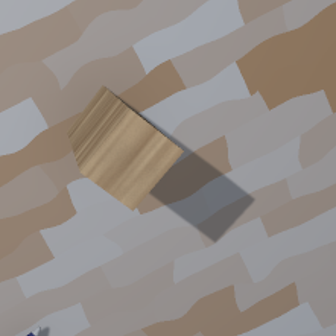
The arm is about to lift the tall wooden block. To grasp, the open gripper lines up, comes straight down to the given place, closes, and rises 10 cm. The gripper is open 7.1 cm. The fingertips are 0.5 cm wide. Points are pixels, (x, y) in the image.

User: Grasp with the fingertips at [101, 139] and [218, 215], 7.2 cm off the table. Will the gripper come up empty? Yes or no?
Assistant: Yes
